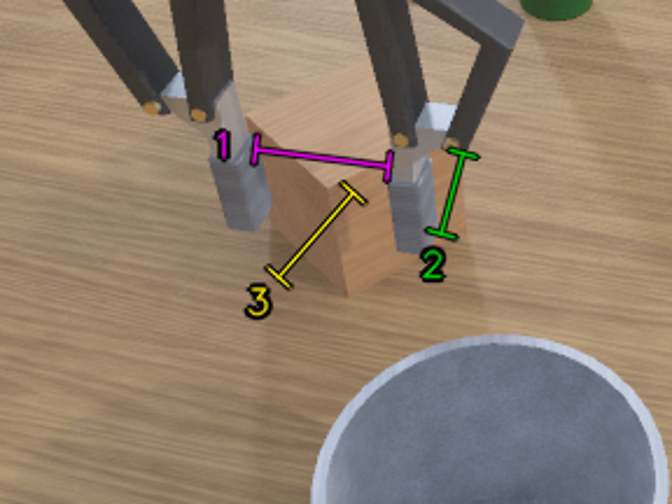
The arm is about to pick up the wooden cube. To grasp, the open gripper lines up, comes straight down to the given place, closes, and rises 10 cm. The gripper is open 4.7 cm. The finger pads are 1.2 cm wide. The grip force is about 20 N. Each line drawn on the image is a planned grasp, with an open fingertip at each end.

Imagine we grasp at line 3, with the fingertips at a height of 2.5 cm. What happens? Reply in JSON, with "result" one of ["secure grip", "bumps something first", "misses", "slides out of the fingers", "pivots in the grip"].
{"result": "bumps something first"}
